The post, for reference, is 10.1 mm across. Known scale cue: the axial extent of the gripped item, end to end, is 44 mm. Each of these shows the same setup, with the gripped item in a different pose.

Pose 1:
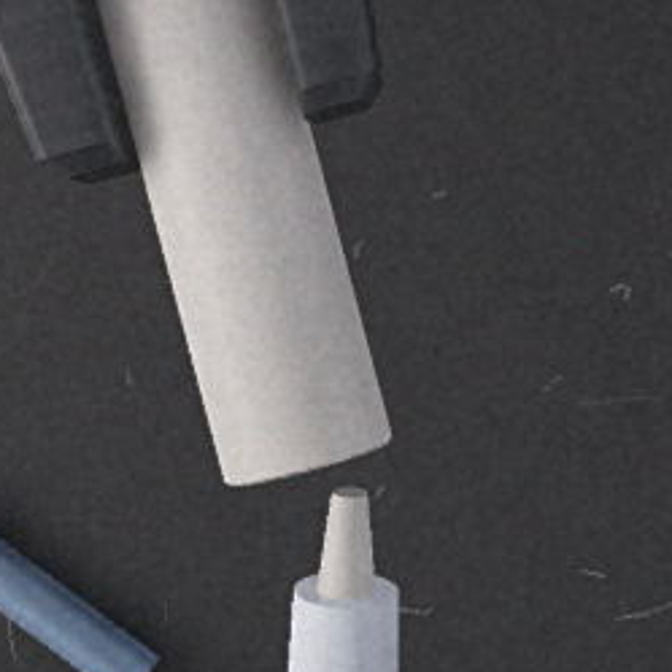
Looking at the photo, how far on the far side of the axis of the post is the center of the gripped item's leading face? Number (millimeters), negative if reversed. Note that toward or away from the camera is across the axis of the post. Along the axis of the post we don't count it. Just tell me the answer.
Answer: 0.4
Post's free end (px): [349, 492]
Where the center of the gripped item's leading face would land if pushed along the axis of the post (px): [309, 490]

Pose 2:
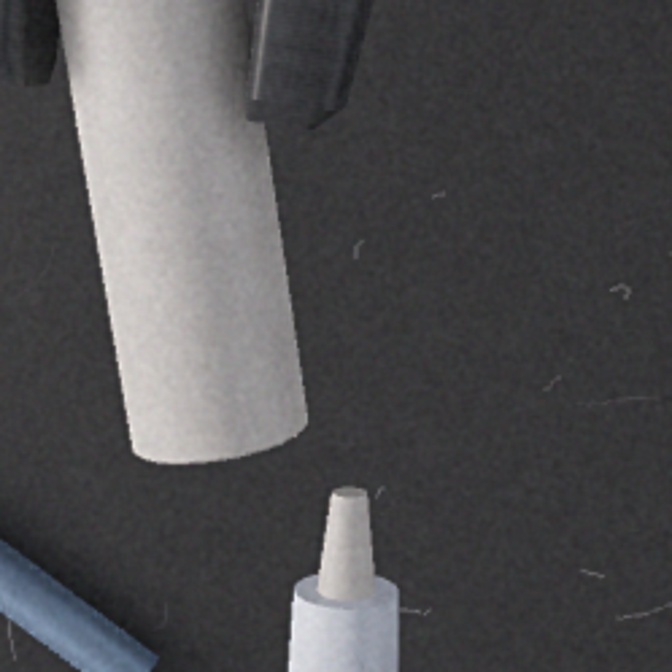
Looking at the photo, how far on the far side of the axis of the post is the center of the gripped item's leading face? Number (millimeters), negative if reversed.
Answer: -1.3
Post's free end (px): [349, 492]
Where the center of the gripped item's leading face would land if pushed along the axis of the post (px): [220, 494]

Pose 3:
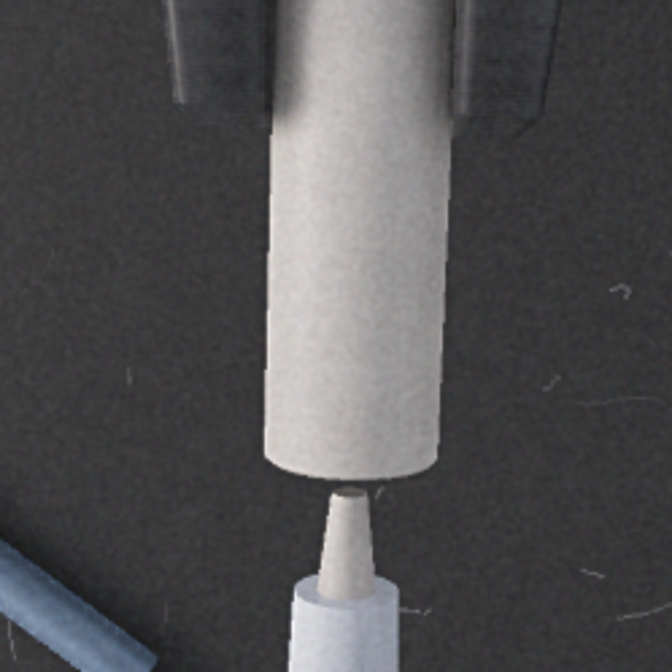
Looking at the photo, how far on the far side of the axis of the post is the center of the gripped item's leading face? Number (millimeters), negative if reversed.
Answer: 0.0
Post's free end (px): [349, 492]
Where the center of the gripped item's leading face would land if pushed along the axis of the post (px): [349, 492]

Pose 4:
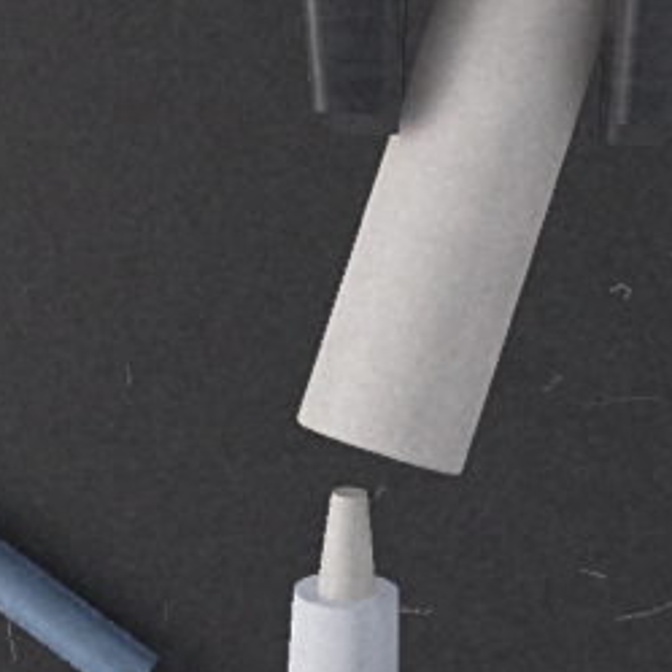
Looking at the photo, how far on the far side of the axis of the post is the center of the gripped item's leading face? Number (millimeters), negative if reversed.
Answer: 0.3
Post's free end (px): [349, 492]
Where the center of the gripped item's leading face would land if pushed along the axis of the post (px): [376, 492]

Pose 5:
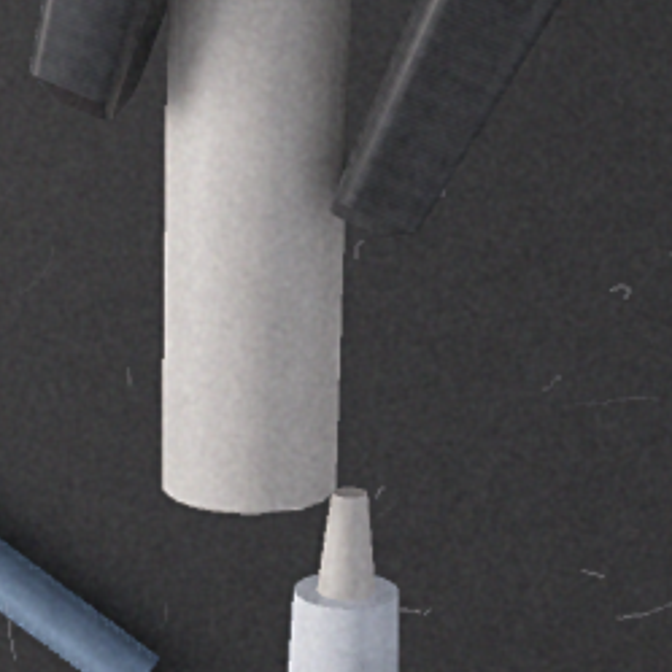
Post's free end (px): [349, 492]
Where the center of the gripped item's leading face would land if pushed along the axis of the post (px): [249, 489]

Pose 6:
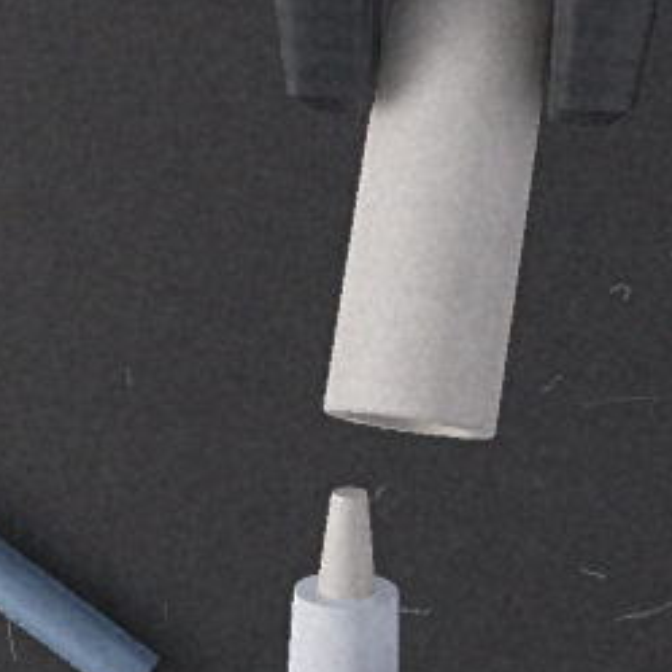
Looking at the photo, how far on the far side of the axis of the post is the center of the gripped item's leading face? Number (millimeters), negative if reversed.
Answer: -0.1
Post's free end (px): [349, 492]
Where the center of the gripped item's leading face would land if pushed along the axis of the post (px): [405, 494]

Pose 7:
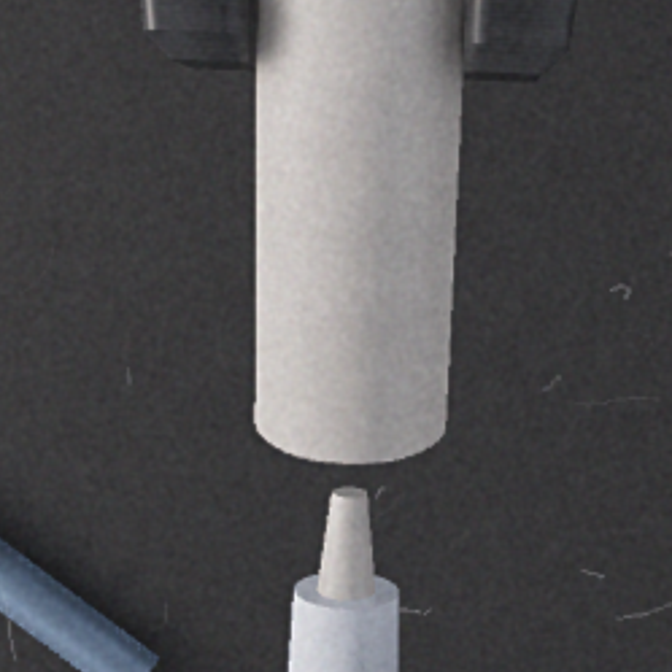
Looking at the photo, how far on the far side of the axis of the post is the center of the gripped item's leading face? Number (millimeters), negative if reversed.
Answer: -11.5
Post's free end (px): [349, 492]
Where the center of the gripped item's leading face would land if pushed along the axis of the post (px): [347, 535]

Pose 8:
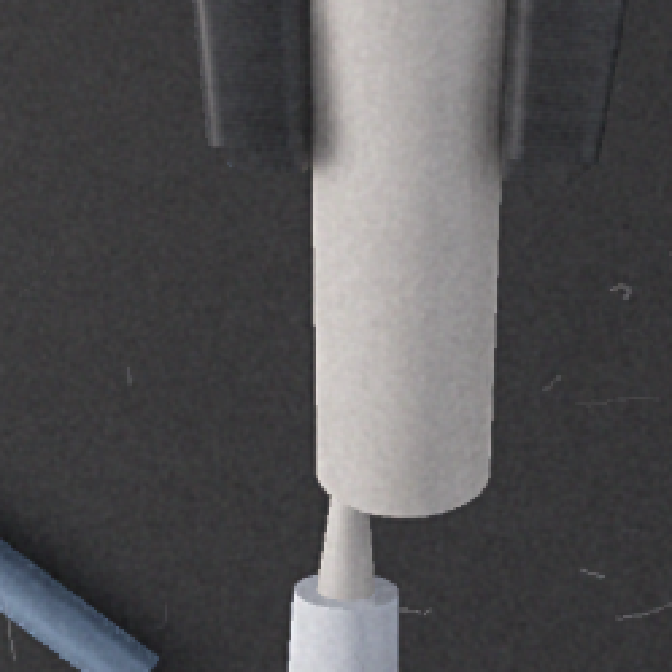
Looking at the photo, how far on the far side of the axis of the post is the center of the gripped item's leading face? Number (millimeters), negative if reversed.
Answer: -0.1
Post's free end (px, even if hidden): [349, 492]
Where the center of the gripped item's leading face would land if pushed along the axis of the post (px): [402, 494]
